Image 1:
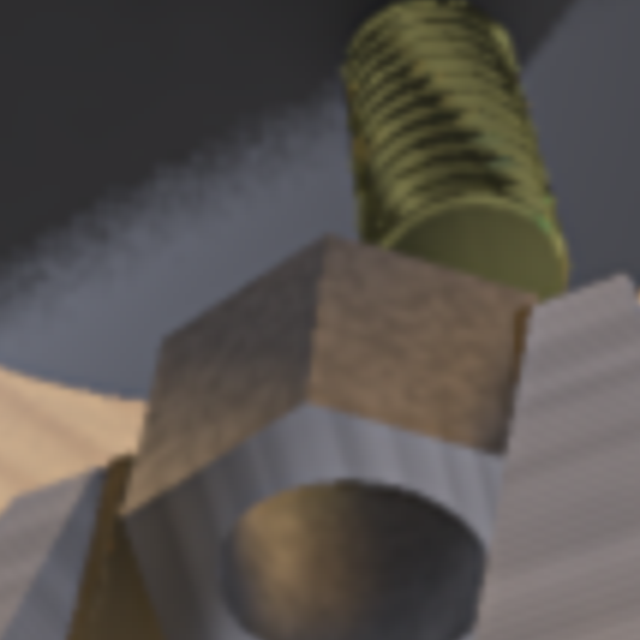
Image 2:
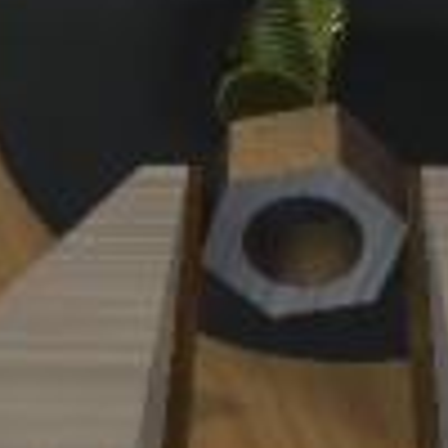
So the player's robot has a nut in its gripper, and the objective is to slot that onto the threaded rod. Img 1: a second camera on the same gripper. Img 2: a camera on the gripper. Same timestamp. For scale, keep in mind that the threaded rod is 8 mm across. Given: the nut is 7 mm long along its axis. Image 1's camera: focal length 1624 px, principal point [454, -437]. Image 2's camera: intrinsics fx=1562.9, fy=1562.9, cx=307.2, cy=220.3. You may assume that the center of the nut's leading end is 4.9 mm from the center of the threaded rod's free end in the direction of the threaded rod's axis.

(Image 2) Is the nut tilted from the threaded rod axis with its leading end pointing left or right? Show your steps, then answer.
Leading end at [304, 179]
10 mm back along its center line: [303, 274]
If it were straight, that would be at [279, 273]
The difference has a component of 23.5 px right
At about 14.94 px/mm, that's 23.5 / 14.94 = 1.6 mm
Its back end leans asin(1.6 / 10) = 9° that way, so its leading end points left
Final answer: left
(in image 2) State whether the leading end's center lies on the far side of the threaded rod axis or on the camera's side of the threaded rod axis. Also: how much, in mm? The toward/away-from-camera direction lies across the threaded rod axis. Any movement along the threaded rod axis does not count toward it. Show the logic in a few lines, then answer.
Image 2: leading end at [304, 179], threaded rod at [268, 110]
Image 1: leading end at [369, 390], threaded rod at [468, 284]
Let g be the gap along the axis, d the offset away from image 2's camera, and s the offset to the right in image 2
s ≈ 3.9 mm
In image 2 it looks 4.0 mm out along the axis: 0.62 g + 0.79 d - 0.02 s = 4.0
In image 1 it looks 2.6 mm out along the axis: 0.67 g - 0.74 d + 0.07 s = 2.6
Solving: g = 4.9 mm, d = 1.3 mm
Final answer: 1.3 mm to the far side
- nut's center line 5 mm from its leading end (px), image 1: [359, 524]
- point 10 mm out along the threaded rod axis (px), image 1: [511, 511]
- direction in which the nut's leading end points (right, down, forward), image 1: [0.02, -0.37, 0.93]
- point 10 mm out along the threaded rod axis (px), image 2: [241, 196]
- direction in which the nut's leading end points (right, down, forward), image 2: [0.00, -0.65, 0.76]
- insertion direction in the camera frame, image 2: [0.17, -0.64, 0.75]
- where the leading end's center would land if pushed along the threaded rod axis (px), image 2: [315, 138]
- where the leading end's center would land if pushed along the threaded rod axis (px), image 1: [359, 287]
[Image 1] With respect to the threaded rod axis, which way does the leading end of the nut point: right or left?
right
